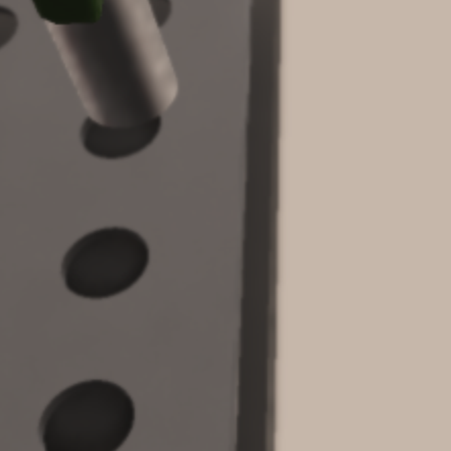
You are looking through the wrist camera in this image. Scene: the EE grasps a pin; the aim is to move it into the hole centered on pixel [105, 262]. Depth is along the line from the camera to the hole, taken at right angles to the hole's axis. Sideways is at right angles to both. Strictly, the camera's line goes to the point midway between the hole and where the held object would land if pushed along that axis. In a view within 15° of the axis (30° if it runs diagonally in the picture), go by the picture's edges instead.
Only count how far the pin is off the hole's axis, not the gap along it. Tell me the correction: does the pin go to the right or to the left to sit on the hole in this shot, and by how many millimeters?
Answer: To the left, 10 millimeters

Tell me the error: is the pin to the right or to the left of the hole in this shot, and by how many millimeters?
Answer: To the right, 10 millimeters

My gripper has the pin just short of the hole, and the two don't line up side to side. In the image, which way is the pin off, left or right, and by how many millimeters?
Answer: Right, 10 mm

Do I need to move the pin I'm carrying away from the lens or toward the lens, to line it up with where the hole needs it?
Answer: I need to move it away from the lens.

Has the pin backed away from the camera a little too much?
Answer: No

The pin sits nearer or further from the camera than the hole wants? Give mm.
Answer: Nearer, 15 mm.
